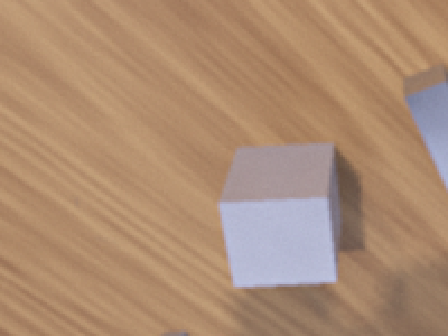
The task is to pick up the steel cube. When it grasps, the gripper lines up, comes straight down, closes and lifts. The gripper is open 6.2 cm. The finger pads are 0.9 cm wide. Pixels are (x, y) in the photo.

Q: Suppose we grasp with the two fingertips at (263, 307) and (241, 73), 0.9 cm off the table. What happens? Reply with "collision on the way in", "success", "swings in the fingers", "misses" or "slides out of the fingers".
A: success
